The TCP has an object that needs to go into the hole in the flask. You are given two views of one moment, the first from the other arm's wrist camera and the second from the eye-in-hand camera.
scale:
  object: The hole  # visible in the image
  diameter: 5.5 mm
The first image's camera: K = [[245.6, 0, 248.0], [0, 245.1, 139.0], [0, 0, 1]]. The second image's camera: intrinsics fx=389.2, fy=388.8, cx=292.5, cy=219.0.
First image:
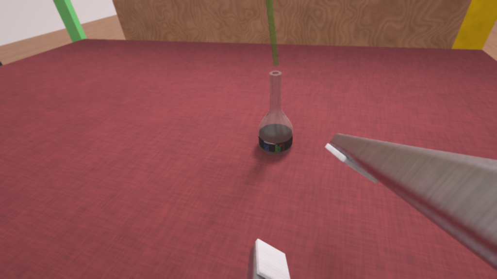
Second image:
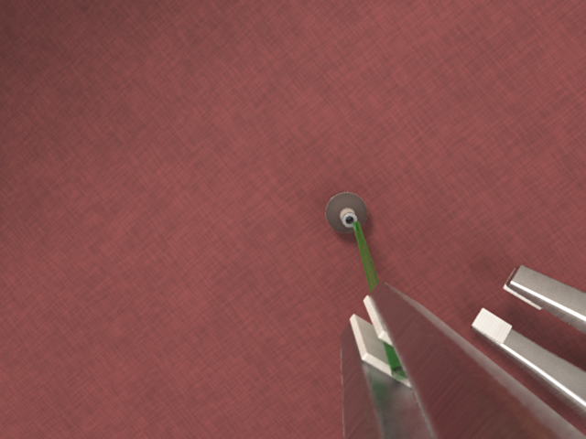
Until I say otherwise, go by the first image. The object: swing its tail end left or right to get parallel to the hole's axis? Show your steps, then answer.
Tip at [276, 64]
30 mm back along its center line: [271, 25]
If it were straight, that would be at [276, 24]
The difference has a component of 4.5 px left
At about 1.4 px/mm, that's 4.5 / 1.4 = 3.2 mm
Its tail end leans asin(3.2 / 30) = 6° that way, so its tip points right
=> right
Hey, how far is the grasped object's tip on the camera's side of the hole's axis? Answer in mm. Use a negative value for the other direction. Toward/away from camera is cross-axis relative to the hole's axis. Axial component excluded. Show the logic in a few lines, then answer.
Tip at [276, 64], hole at [275, 72]
Gap along the axis ≈ 8.2 mm
Pushed straight in, it lands at [276, 74]
Its miss has a component of 2.0 px closer to the camera
Scale that way ≈ 0.46 px/mm
Offset = 2.0 / 0.46 = 4.3 mm
=> 4.3
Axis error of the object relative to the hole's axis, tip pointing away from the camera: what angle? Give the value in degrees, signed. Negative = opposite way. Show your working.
If it were straight, the object would be seen about 70° from end-on
It's seen about 65° from end-on
Its tail end leans 70 - 65 = 5° closer to the camera, so its tip points farther from the camera
=> 5
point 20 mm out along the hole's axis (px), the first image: [275, 48]
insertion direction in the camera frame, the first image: [0.06, 0.80, 0.59]
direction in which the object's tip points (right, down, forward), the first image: [0.18, 0.74, 0.65]
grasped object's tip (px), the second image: [356, 224]
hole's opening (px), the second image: [349, 220]
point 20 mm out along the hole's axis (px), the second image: [351, 223]
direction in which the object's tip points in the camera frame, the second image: [0.08, -0.24, 0.97]
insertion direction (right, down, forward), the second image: [0.10, -0.10, 0.99]
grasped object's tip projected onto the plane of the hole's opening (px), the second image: [355, 223]
